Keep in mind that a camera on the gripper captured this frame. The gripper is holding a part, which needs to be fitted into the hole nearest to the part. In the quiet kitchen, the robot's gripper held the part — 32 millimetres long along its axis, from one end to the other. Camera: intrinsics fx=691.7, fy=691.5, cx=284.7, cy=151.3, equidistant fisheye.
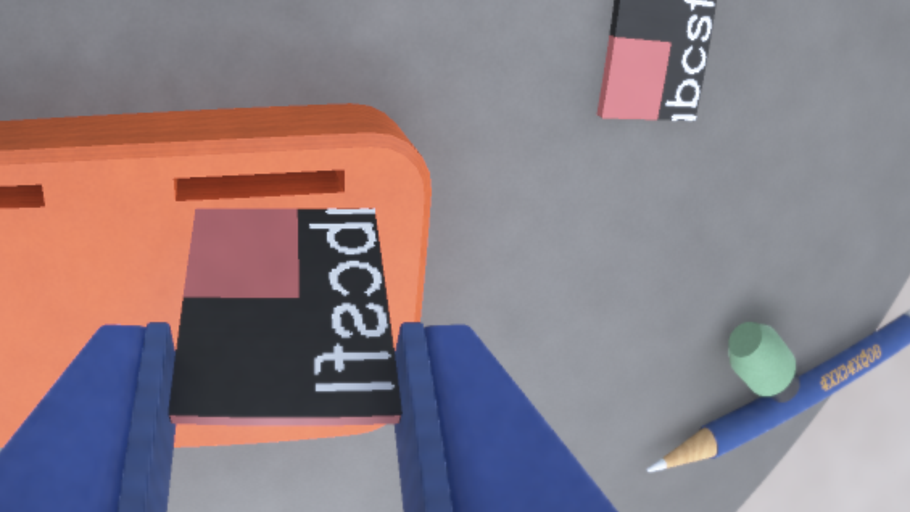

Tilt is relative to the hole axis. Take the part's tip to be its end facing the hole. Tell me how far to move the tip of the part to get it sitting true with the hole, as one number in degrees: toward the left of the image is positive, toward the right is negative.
8°

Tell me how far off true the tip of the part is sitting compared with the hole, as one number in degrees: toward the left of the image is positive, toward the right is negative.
-8°

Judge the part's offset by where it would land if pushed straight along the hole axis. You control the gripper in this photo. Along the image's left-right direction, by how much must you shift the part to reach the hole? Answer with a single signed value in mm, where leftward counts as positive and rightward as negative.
+3 mm

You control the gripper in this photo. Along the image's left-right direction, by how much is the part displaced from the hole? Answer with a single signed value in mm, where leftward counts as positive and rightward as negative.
-3 mm

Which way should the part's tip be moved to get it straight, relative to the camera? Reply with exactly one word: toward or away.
away

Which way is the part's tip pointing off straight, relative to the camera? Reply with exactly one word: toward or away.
toward

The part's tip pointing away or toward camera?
toward
